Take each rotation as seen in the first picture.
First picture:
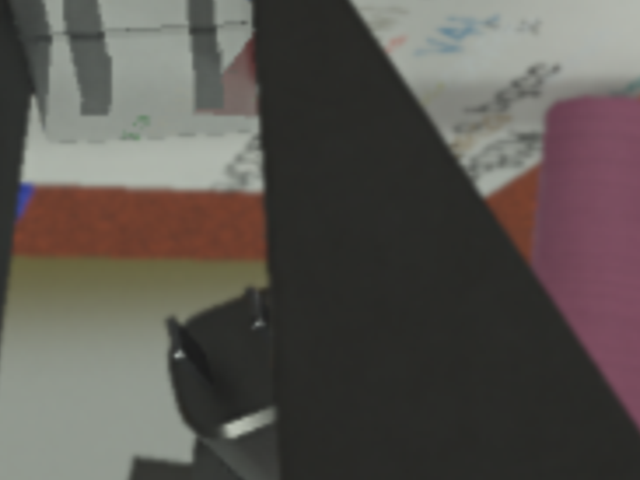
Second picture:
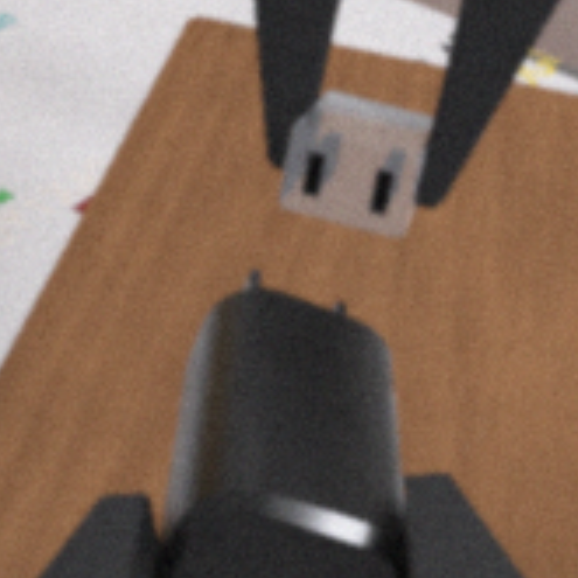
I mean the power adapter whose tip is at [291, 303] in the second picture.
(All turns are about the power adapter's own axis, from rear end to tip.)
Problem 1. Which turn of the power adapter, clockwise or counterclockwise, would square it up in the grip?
clockwise
